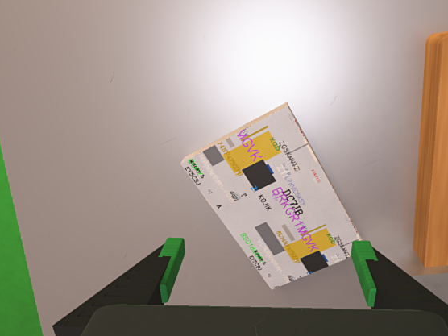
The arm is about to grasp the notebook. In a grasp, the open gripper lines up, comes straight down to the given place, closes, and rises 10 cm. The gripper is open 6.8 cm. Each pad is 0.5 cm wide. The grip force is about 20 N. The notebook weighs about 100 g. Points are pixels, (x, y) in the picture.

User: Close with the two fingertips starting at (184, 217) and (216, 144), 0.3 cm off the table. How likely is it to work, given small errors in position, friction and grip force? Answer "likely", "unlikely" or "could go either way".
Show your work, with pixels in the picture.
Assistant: Way in: a finger hits the notebook at (219, 149).
Answer: unlikely
